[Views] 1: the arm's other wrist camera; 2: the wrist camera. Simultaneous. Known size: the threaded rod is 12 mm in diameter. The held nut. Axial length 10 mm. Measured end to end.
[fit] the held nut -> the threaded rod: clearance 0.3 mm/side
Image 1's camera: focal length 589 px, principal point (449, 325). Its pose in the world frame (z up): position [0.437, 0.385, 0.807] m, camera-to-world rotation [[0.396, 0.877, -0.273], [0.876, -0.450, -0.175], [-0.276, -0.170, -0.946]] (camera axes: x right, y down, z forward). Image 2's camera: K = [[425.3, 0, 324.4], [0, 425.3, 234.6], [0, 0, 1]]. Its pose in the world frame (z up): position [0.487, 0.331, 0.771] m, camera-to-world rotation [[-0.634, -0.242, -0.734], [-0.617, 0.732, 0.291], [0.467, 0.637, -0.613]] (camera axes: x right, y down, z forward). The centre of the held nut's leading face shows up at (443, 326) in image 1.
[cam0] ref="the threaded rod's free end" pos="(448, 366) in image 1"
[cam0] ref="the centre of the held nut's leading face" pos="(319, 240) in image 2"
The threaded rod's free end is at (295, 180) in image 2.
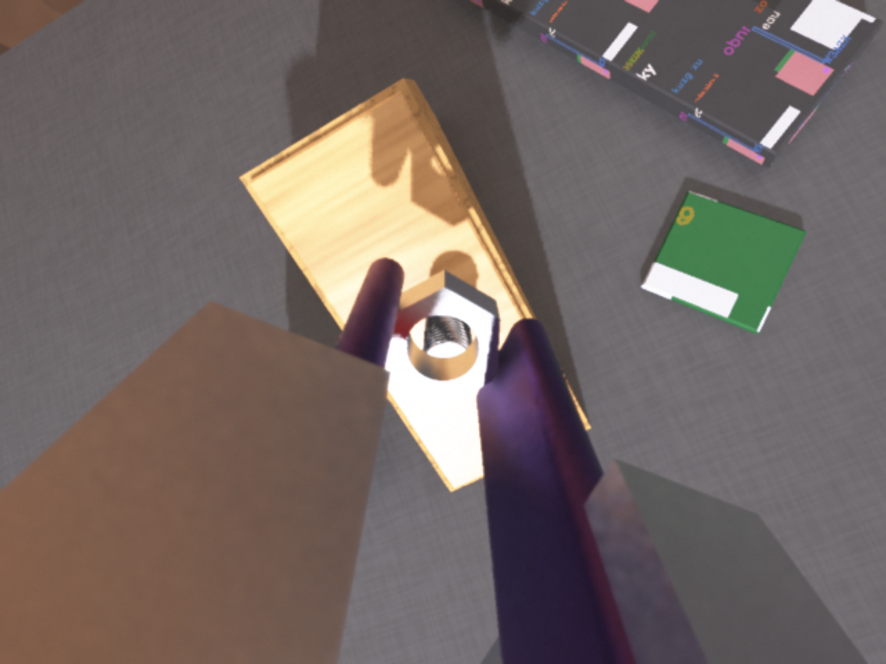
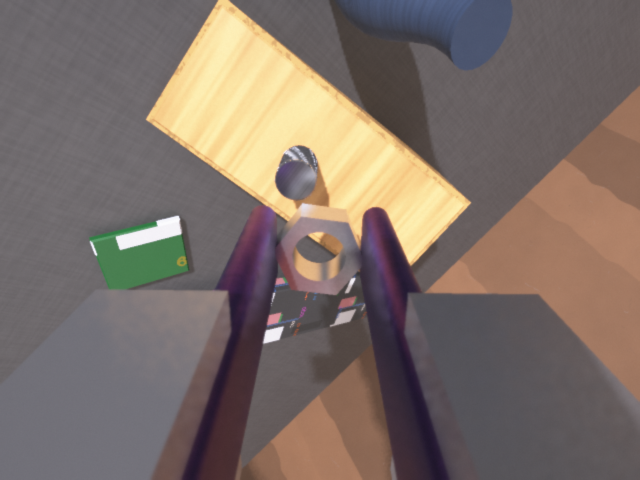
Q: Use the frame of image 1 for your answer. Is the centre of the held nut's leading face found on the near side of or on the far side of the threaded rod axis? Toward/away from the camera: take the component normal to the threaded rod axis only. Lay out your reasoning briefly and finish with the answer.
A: Image 1: leading end at (443, 326), threaded rod at (448, 366)
Image 2: leading end at (319, 240), threaded rod at (295, 180)
Let g be the gap along the axis, d the offset away from image 1's camera, and s the offset to the right in image 1
s ≈ -0.9 mm
In image 1 it looks -7.6 mm out along the axis: 0.44 g + 0.9 d + 0.01 s = -7.6
In image 2 it looks 13.8 mm out along the axis: 0.26 g - 0.78 d + 0.58 s = 13.8
Solving: g = 12.1 mm, d = -14.3 mm
Final answer: near side

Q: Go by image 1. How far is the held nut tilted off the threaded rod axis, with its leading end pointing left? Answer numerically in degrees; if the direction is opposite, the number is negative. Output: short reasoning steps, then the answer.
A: Leading end at (443, 326)
10 mm back along its center line: (442, 348)
If it were straight, that would be at (443, 348)
The difference has a component of 0.4 px left
At about 5.84 px/mm, that's 0.4 / 5.84 = 0.1 mm
Its back end leans asin(0.1 / 10) = 1° that way, so its leading end points right
Final answer: -1

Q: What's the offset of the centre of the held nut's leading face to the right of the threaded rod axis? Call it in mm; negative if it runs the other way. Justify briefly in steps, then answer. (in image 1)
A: Leading end at (443, 326), threaded rod at (448, 366)
Gap along the axis ≈ 12.1 mm
Pushed straight on, it lands at (443, 304)
Its miss has a component of 4.2 px left
Scale that way ≈ 4.74 px/mm
Offset = 4.2 / 4.74 = 0.9 mm
Final answer: -0.9
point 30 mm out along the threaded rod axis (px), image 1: (448, 445)
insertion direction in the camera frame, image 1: [-0.01, -0.37, 0.93]
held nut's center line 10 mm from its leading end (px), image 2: (319, 256)
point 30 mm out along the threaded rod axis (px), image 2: (287, 217)
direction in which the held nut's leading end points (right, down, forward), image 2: [-0.01, -0.37, 0.93]
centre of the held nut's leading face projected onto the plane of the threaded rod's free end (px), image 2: (319, 224)
